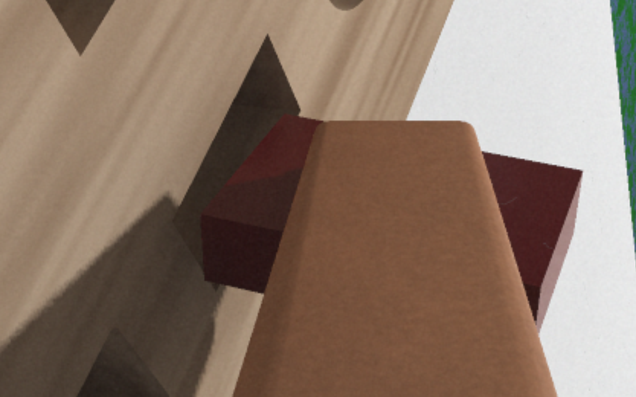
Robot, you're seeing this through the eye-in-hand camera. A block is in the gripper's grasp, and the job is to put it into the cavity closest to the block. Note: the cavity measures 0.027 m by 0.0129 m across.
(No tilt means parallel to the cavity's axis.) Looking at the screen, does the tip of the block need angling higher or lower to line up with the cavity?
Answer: Lower

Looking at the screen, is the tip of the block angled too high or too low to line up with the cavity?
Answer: Too high

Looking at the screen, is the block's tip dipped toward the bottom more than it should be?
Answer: No

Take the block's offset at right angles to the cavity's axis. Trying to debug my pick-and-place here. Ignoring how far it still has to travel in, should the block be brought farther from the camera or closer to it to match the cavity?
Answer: Farther

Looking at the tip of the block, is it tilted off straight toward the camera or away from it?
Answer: Toward

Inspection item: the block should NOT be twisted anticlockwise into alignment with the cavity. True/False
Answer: False

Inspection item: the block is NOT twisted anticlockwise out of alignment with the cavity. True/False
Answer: True

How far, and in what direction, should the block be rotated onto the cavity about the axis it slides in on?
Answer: 22 degrees counterclockwise

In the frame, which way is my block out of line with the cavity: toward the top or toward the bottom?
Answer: bottom

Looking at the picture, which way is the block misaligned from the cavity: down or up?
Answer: Down

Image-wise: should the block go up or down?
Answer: Up
